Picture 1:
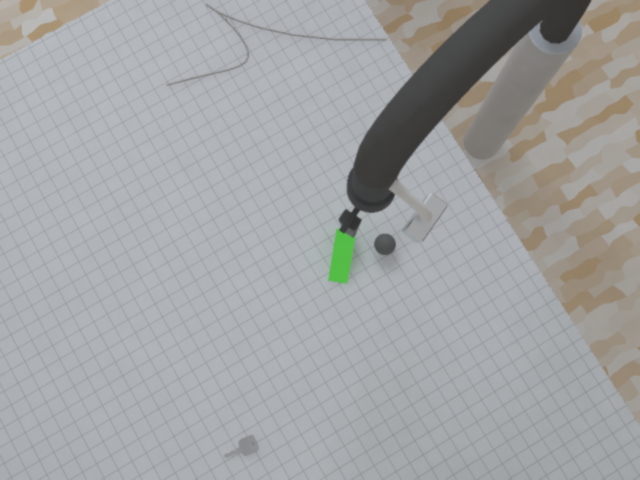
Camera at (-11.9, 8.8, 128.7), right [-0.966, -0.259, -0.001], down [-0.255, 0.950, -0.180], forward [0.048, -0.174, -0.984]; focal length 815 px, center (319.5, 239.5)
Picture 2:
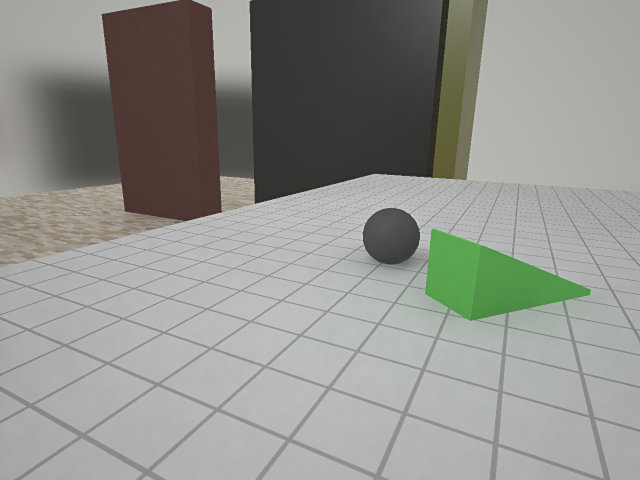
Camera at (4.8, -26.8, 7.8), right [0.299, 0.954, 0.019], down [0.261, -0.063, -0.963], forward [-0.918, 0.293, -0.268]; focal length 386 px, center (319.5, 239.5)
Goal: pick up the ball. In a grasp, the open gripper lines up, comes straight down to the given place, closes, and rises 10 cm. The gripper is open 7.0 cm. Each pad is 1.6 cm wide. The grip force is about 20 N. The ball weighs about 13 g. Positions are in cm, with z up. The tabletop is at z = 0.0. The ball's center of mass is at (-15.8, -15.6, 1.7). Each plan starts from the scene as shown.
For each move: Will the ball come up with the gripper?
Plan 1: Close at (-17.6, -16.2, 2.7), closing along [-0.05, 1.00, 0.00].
No.
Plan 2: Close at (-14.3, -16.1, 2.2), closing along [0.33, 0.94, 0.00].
No.
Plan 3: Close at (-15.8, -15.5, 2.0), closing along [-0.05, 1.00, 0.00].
Yes.
